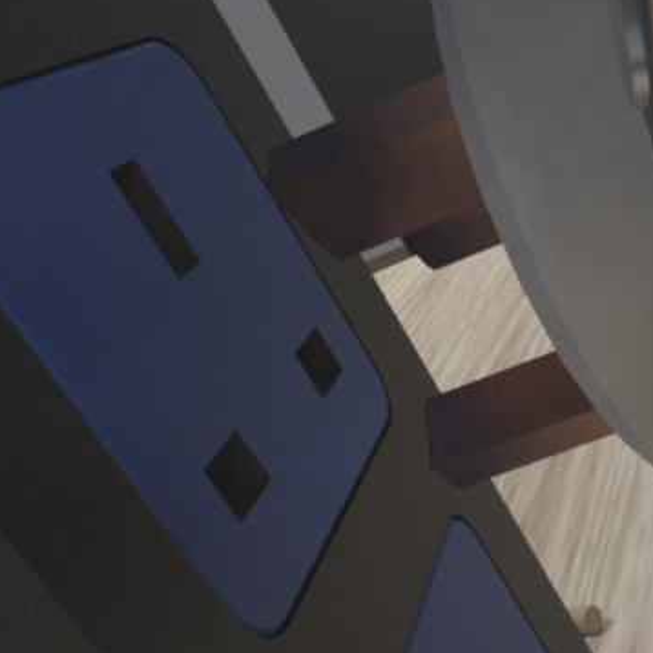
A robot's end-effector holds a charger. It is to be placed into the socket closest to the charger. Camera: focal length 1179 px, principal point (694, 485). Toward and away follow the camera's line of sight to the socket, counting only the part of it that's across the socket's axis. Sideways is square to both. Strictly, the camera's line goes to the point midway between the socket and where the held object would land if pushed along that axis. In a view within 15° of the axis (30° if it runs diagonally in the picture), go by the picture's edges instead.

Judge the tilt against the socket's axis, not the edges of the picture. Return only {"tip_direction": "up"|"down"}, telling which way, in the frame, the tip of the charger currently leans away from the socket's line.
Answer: {"tip_direction": "up"}
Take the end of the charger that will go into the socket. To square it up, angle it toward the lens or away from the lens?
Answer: Toward the lens
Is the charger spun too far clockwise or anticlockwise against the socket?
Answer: anticlockwise
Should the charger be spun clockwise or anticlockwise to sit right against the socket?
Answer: clockwise
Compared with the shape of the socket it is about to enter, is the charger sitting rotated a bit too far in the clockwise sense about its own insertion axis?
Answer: No
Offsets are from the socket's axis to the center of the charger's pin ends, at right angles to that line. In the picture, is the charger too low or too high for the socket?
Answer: It's too low in the picture.
